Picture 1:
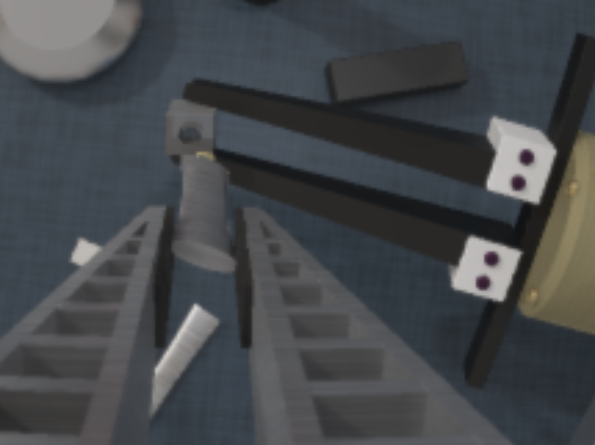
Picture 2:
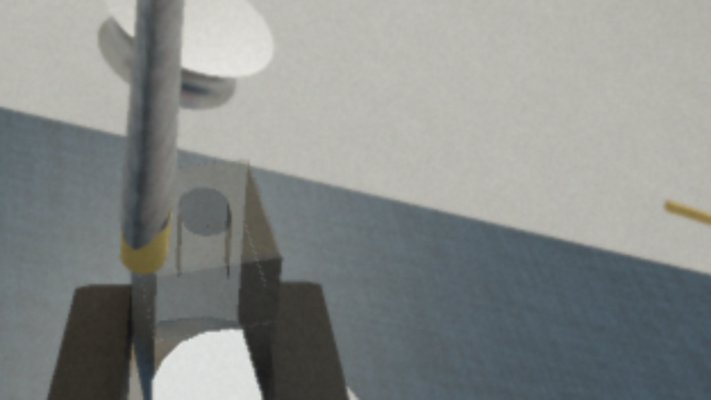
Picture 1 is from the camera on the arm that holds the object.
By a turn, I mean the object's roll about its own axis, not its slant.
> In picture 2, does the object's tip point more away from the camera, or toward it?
Away
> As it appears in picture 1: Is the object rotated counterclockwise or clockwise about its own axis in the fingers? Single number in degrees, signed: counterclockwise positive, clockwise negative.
-19
